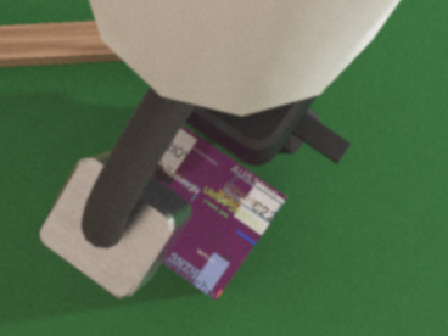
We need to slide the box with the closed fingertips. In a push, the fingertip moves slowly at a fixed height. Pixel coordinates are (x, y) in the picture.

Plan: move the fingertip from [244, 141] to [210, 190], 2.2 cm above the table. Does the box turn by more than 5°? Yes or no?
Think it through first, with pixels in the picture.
In the picture, it goes mostly down.
The center of mass is at [197, 210].
The push's line passes through the center of mass.
Pushing down, through the center of mass, slides it with almost no turn.
Answer: No
